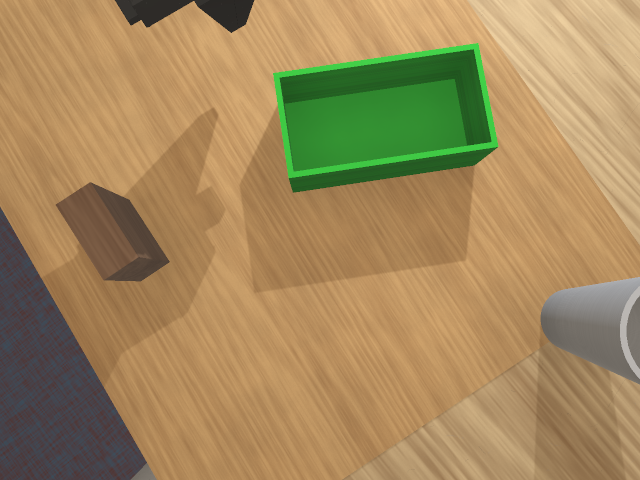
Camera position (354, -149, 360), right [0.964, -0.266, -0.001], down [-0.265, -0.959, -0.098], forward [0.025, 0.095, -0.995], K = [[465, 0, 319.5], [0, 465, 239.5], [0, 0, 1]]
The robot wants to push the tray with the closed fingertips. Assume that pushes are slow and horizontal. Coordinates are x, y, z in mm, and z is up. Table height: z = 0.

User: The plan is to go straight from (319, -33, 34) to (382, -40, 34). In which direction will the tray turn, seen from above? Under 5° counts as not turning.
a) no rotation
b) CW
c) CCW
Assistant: a
